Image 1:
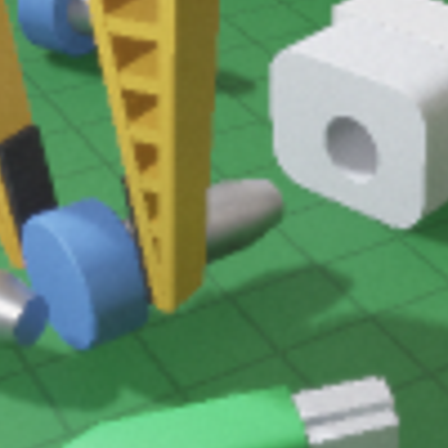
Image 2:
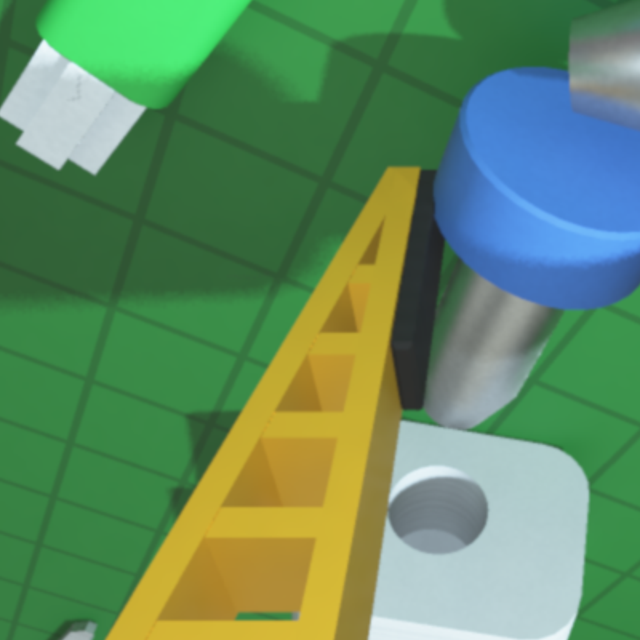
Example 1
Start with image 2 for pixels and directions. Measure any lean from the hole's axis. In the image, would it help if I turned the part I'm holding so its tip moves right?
Yes
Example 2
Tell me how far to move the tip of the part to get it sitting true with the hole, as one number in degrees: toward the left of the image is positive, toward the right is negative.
-11.3°
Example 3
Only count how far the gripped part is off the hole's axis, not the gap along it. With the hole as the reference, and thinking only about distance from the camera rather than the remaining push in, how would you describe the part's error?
Further from the camera than the target
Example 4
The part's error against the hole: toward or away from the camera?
Away
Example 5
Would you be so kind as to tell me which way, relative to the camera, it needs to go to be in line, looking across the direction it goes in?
Toward the camera
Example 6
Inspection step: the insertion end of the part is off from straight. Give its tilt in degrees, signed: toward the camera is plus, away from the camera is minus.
-1.5°
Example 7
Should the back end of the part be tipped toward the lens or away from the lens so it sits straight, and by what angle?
Away from the lens, 1.5°
